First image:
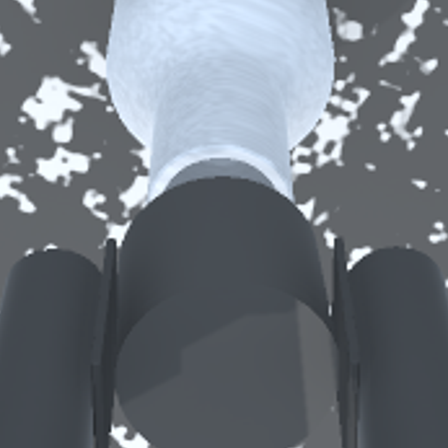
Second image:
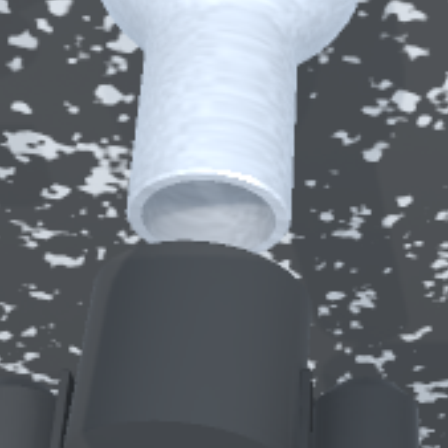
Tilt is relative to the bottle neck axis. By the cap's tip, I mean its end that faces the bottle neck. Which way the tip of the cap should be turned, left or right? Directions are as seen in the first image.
It should be turned to the right.
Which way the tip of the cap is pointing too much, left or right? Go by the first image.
It points too much to the left.
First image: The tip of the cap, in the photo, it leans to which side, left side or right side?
left
